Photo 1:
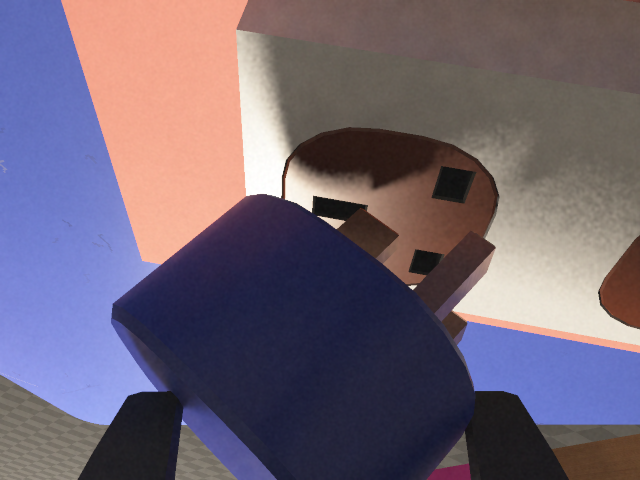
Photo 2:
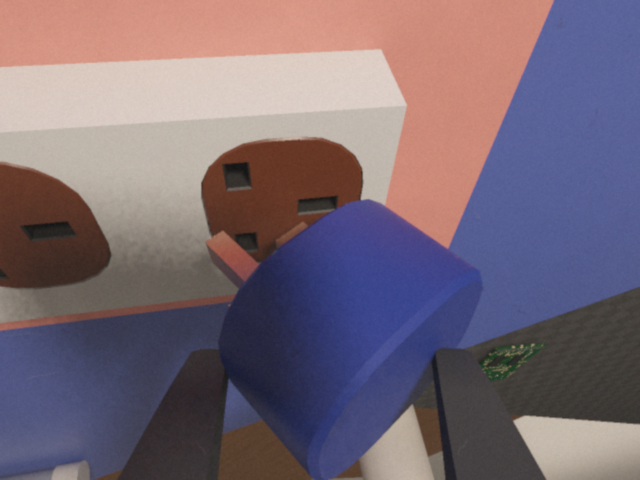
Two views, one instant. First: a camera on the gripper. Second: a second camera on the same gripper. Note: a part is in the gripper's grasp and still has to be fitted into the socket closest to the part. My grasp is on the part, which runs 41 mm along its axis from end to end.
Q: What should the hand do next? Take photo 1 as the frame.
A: Swing the part's tail end 33° to the right and 2° toward the viewer, pivoting on its leading end. Roll it 4° clockwise, as seen from its tail end. Move the part 6.3 mm to the left and 3.6 mm away from the viewer. Then guide it straight in.
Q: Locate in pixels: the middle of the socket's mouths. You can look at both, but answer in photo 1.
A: (382, 217)
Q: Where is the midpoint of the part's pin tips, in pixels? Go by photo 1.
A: (417, 253)
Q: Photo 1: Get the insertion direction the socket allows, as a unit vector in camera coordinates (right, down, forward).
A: [0.18, -0.80, 0.57]
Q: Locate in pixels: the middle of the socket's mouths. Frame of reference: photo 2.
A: (284, 208)
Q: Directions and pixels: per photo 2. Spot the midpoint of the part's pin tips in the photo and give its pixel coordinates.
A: (262, 253)
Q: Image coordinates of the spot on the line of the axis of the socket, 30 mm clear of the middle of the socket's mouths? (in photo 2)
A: (304, 326)
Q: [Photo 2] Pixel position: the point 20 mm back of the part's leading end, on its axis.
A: (324, 310)
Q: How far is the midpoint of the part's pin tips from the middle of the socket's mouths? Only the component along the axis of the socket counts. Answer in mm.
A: 9.0 mm
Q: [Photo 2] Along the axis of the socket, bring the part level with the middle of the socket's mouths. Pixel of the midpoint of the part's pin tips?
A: (259, 222)
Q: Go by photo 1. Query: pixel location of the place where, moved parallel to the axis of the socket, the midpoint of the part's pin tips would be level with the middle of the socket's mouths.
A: (422, 209)
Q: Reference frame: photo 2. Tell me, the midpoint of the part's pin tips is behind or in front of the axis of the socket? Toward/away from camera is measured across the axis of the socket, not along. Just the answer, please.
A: Behind
